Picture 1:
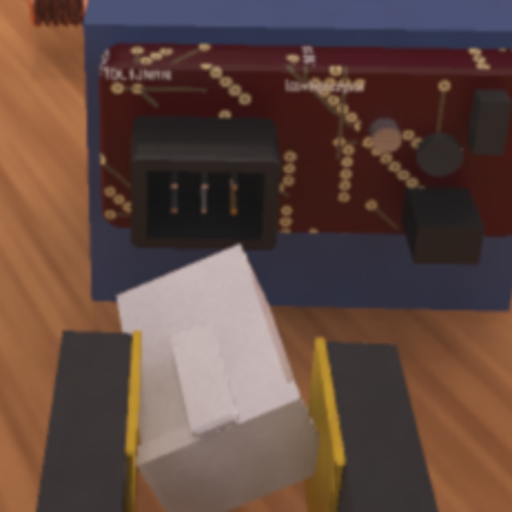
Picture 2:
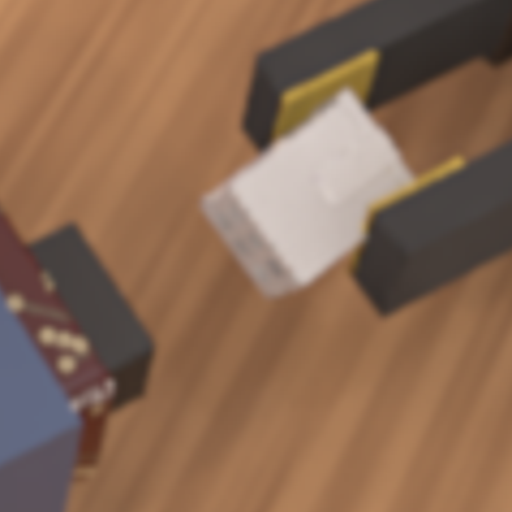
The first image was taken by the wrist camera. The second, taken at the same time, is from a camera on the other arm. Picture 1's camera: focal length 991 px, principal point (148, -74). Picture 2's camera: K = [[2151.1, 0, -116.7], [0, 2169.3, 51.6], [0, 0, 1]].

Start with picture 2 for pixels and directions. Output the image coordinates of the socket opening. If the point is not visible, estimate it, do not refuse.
(110, 308)
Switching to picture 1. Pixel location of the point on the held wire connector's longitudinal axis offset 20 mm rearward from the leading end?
(232, 446)
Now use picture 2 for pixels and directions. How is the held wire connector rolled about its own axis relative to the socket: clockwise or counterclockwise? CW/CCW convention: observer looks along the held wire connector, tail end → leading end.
Counterclockwise
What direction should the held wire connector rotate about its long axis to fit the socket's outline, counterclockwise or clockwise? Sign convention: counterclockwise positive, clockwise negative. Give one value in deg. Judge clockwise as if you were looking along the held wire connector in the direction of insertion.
-22
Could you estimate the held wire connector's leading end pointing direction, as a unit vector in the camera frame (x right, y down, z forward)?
[-0.78, 0.52, -0.36]
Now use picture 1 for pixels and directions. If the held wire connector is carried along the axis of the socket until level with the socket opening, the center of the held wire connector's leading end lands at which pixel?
(192, 192)
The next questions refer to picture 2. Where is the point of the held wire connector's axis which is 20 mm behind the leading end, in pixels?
(355, 161)
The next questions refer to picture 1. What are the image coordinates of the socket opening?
(204, 205)
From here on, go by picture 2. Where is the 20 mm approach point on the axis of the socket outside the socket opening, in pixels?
(239, 242)
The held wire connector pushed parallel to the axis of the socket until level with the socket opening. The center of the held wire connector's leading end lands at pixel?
(119, 311)
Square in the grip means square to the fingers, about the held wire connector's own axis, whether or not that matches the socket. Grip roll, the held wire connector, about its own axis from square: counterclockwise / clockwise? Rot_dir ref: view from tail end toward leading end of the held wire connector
Counterclockwise
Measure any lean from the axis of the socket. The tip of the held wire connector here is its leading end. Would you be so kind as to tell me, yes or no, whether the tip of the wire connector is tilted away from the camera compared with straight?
No
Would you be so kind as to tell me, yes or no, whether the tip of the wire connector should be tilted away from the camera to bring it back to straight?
Yes
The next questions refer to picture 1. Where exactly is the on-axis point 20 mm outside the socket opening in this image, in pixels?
(207, 314)
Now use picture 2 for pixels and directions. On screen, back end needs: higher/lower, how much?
Lower, 10°
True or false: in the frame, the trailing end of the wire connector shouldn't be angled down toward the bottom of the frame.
False
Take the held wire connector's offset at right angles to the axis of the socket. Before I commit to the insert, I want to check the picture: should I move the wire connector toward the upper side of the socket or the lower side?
Move it toward the upper side in the picture.
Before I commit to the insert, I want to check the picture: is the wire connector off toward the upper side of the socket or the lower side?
It's off toward the lower side in the picture.
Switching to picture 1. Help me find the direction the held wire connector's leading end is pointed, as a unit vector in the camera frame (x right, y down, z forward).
[-0.15, -0.41, 0.90]
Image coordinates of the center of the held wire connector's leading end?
(193, 299)
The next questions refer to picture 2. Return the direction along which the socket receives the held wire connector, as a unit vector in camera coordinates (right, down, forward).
[-0.88, 0.40, -0.25]
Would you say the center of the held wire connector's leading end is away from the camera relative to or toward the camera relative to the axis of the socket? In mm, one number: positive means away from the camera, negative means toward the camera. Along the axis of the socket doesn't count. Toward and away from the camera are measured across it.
-2.7
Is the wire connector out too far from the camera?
No
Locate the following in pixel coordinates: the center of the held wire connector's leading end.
(249, 244)
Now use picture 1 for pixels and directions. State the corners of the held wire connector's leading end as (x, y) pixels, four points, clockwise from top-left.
(116, 294), (239, 242), (268, 304), (150, 353)
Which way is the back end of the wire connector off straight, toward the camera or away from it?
Away from the camera, by 2°.
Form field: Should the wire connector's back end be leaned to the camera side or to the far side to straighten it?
The back end should be leaned 2° to the camera side.
